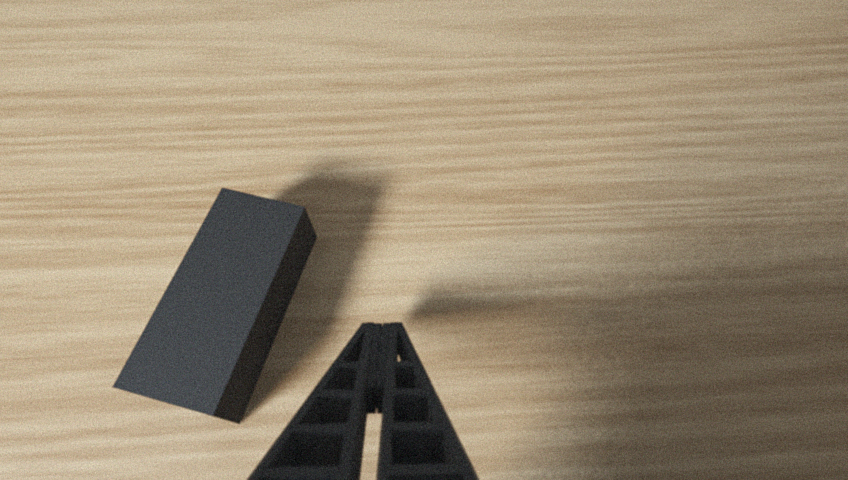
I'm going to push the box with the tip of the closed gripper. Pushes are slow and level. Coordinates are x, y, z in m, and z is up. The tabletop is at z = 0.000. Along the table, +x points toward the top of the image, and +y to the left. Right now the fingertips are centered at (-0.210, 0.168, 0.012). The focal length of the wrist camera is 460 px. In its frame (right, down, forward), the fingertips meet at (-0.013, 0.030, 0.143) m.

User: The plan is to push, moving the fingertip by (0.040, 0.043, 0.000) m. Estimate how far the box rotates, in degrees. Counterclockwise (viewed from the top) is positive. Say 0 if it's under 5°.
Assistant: 24
